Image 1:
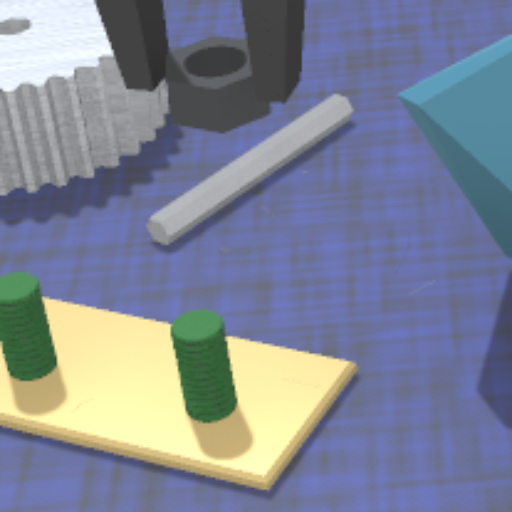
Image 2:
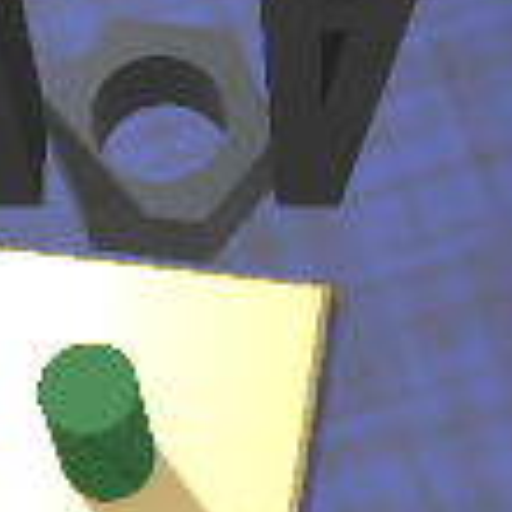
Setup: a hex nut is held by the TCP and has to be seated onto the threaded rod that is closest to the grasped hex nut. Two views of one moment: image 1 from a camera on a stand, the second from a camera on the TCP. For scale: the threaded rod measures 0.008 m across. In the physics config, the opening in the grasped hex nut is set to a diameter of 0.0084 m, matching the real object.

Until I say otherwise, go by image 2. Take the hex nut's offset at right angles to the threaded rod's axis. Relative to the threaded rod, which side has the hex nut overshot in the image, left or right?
Right
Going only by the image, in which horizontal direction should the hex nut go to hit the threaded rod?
Leftward
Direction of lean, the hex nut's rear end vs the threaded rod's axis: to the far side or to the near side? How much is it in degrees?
1° to the near side
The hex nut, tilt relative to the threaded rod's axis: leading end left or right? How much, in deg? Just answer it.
1° left
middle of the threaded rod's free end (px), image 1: x=196, y=324
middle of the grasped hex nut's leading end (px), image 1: x=221, y=106
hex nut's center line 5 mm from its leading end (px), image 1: x=217, y=73
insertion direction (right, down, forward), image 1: [0.07, 0.82, 0.56]
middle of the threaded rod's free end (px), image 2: x=87, y=387
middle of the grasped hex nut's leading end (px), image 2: x=166, y=165
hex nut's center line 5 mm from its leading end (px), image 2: x=160, y=131
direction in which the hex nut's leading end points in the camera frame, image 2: [0.00, 0.27, 0.96]
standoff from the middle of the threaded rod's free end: 36.3 mm
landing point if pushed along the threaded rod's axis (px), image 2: x=206, y=378
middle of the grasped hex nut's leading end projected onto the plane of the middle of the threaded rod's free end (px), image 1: x=256, y=327
